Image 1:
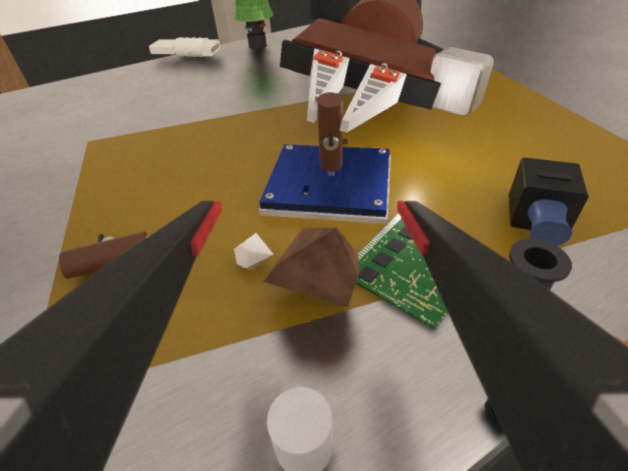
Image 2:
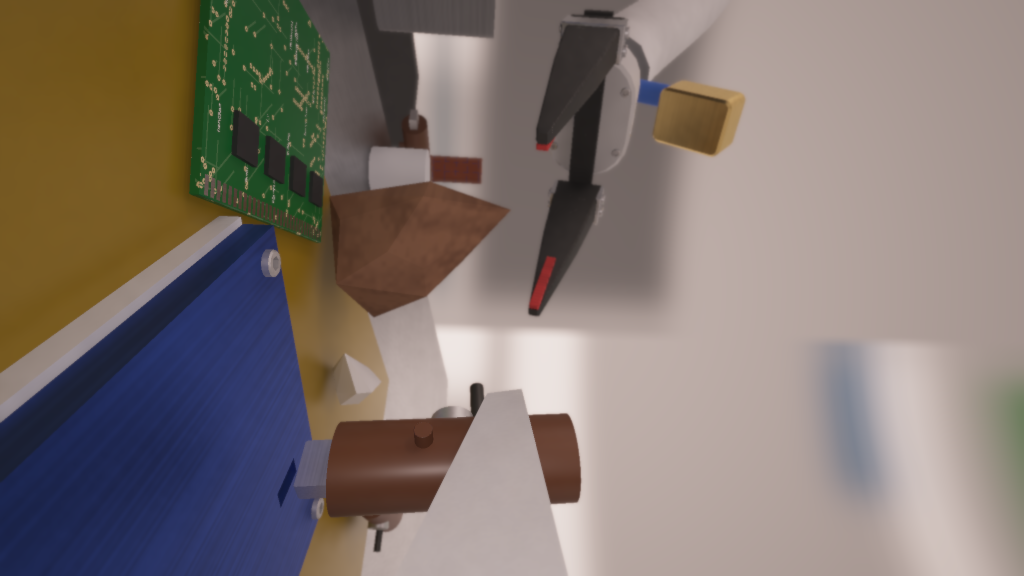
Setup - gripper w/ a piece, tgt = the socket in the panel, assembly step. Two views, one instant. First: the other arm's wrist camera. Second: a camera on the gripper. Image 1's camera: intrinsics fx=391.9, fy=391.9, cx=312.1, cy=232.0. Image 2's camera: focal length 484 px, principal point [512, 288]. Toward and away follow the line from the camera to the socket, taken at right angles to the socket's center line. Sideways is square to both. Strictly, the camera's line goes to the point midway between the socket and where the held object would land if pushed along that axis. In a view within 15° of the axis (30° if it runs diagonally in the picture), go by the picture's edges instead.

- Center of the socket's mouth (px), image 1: [305, 190]
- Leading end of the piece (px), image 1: [331, 171]
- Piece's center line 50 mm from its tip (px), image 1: [329, 100]
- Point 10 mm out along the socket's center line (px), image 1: [304, 177]
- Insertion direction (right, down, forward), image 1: [0.05, 0.74, 0.67]
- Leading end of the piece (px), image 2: [301, 469]
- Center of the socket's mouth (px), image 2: [287, 482]
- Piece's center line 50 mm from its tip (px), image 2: [566, 456]
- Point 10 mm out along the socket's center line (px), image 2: [334, 482]
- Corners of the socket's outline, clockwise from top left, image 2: [293, 457], [296, 471], [280, 508], [277, 494]
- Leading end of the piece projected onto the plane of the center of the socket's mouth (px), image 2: [253, 468]
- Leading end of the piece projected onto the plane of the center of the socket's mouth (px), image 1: [331, 182]
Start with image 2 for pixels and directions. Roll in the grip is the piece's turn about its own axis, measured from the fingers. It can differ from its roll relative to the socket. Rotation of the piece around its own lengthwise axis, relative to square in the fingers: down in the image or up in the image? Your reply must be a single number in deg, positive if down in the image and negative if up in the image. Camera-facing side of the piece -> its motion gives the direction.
17
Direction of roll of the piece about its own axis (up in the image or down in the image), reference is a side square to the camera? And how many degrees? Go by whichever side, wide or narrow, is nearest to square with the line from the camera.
Up, 33°
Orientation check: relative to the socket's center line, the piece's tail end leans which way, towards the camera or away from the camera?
Away
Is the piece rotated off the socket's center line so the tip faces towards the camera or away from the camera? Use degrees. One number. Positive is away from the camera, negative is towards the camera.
-2
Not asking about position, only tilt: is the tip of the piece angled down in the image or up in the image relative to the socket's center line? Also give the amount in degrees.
Down, 3°
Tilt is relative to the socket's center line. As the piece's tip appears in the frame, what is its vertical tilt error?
Tip tilted down
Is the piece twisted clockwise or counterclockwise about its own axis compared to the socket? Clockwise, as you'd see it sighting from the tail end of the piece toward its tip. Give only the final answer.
Counterclockwise
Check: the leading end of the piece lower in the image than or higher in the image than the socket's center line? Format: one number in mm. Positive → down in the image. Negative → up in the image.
-2
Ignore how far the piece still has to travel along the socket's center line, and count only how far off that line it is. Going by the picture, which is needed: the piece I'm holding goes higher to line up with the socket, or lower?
lower
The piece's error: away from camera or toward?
Toward the camera.
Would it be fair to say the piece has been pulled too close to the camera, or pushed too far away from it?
pulled
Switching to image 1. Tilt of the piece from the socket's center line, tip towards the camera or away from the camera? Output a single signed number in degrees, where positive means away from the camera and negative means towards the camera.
4
